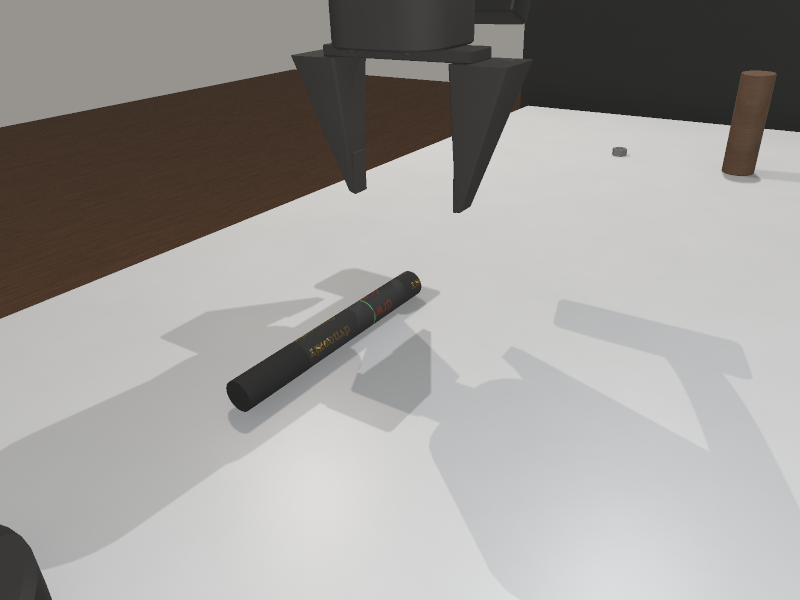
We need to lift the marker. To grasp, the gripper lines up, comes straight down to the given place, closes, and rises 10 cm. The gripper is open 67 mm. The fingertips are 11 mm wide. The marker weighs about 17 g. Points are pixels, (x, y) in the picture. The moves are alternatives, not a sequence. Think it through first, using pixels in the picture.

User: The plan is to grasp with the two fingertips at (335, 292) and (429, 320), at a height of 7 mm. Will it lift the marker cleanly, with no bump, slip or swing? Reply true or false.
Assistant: Way in: clear.
The fingers overlap it by 10 mm from their tips.
Width at the pads: 15 mm
Once gripped, the pads press on it head-on.
Weight: about 17 g
Center of mass: (336, 332), 39 mm horizontally from the middle of where it's gripped
The pads can hold that.
Answer: true

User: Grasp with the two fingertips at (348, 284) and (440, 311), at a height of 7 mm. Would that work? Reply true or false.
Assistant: Way in: clear.
The fingers overlap it by 9 mm from their tips.
Width at the pads: 15 mm
Once gripped, the pads press on it head-on.
Weight: about 17 g
Center of mass: (336, 332), 51 mm horizontally from the middle of where it's gripped
The pads can hold that.
Answer: true

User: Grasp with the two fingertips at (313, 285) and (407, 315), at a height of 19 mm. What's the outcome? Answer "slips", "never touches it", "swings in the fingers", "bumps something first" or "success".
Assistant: Way in: clear.
Between the pads: nothing. They close 3 mm short of it.
Answer: never touches it

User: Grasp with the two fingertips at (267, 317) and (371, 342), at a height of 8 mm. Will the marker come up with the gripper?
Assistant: Way in: clear.
The fingers overlap it by 8 mm from their tips.
Width at the pads: 16 mm
Once gripped, the pads press on it about 5° from head-on.
Weight: about 17 g
Center of mass: (336, 332), 1 mm horizontally from the middle of where it's gripped
The pads can hold that.
Answer: Yes

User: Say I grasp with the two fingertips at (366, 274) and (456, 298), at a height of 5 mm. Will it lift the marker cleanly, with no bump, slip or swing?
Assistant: Way in: clear.
The fingers overlap it by 11 mm from their tips.
Width at the pads: 15 mm
Once gripped, the pads press on it head-on.
Weight: about 17 g
Center of mass: (336, 332), 70 mm horizontally from the middle of where it's gripped
The pads can hold that.
Answer: Yes.

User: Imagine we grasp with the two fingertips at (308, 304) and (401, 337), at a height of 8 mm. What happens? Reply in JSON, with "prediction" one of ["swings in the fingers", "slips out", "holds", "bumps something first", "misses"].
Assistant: Way in: clear.
The fingers overlap it by 8 mm from their tips.
Width at the pads: 15 mm
Once gripped, the pads press on it about 5° from head-on.
Weight: about 17 g
Center of mass: (336, 332), 15 mm horizontally from the middle of where it's gripped
The pads can hold that.
Answer: {"prediction": "holds"}

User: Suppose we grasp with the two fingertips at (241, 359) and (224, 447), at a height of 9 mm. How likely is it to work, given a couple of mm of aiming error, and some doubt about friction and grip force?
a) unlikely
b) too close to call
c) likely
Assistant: Way in: clear.
The fingers overlap it by 7 mm from their tips.
They meet a corner or a slope.
That's too steep for friction to hold.
Answer: a

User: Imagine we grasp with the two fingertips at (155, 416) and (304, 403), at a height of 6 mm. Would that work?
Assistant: Way in: clear.
The fingers overlap it by 10 mm from their tips.
They only catch its edge, so the first finger pushes it aside.
Answer: No
